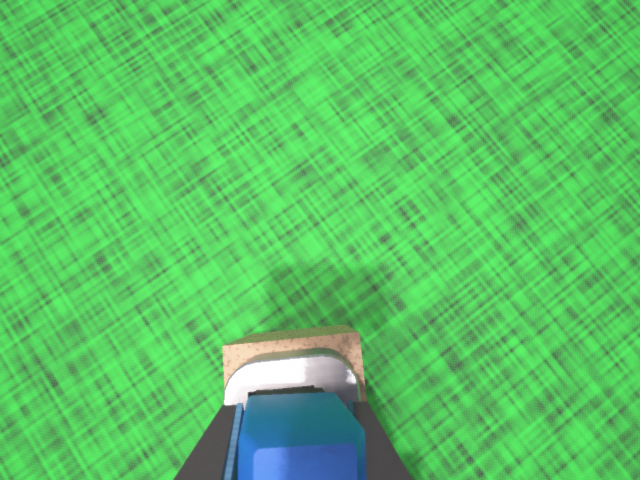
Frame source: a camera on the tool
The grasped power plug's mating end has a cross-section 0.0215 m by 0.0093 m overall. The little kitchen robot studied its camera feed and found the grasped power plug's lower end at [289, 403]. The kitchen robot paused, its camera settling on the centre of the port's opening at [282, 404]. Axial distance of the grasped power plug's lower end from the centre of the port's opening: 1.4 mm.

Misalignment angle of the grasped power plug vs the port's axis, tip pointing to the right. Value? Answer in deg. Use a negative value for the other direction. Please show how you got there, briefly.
Tip at [289, 403]
50 mm back along its center line: [303, 462]
If it were straight, that would be at [274, 462]
The difference has a component of 29.0 px to the right
At about 4.96 px/mm, that's 29.0 / 4.96 = 5.8 mm
Its back end leans asin(5.8 / 50) = 7° that way, so its tip points to the left
Answer: -7

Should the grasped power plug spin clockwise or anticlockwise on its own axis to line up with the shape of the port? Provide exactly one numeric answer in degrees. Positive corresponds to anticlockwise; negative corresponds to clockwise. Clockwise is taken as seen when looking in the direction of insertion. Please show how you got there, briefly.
Across its tip, its midline runs from [255, 405] to [322, 401]
Matched to the port, that would run from [255, 407] to [321, 399]
So it's rolled about 5° clockwise
Answer: 5

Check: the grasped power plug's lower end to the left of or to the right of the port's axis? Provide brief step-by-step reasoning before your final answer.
Tip at [289, 403], port at [282, 404]
Gap along the axis ≈ 1.4 mm
Pushed straight in, it lands at [289, 402]
Its miss has a component of 7.5 px to the right
Scale that way ≈ 3.05 px/mm
Offset = 7.5 / 3.05 = 2.5 mm
Answer: right

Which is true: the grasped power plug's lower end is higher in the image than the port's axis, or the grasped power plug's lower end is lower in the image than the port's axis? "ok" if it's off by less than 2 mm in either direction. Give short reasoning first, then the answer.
Tip at [289, 403], port at [282, 404]
Gap along the axis ≈ 1.4 mm
Pushed straight in, it lands at [289, 402]
Its miss has a component of 1.6 px toward the top of the picture
Scale that way ≈ 3.21 px/mm
Offset = 1.6 / 3.21 = 0.5 mm
Answer: ok
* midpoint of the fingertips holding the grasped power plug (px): [296, 414]
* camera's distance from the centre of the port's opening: 14.2 cm
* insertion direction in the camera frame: [-0.02, 0.17, 0.99]
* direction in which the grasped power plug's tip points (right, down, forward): [-0.13, 0.16, 0.98]
